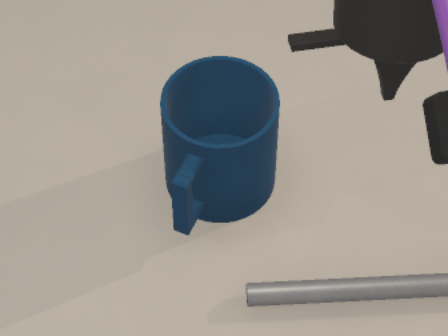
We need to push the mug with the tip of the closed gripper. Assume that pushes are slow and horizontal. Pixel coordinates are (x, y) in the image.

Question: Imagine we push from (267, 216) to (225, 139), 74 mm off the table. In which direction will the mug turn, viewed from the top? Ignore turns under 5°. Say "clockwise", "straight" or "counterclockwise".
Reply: straight

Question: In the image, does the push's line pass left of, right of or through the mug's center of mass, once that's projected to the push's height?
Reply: Through it

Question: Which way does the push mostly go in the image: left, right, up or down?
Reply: up
